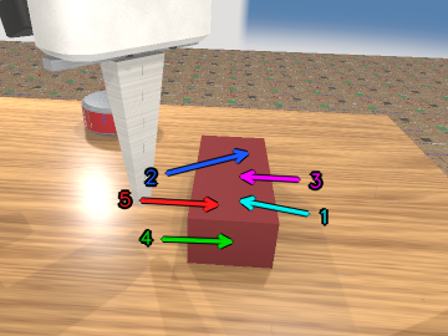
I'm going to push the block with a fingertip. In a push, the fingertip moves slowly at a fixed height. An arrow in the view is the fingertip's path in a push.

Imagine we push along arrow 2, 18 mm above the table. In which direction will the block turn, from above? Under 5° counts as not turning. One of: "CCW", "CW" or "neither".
CW
